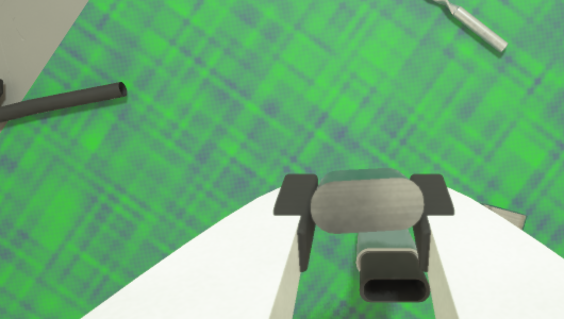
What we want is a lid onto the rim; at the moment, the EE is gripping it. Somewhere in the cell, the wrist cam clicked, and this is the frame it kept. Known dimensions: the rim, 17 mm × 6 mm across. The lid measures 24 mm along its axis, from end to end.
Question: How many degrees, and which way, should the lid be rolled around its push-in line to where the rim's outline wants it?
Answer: 3° clockwise.
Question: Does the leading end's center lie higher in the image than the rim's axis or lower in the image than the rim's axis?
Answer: Higher
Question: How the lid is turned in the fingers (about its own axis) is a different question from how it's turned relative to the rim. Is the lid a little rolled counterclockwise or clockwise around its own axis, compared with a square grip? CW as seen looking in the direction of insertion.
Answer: Counterclockwise
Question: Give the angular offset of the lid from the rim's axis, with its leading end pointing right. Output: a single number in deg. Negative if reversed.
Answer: -2
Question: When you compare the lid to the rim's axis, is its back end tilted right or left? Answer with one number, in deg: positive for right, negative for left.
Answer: +2
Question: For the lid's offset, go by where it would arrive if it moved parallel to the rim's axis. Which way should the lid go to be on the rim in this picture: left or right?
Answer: right
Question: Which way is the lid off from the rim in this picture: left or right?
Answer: left
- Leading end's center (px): (362, 189)
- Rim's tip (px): (394, 290)
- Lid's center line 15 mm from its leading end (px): (365, 198)
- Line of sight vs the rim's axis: 19°
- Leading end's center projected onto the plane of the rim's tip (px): (362, 189)
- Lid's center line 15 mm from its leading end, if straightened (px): (362, 197)
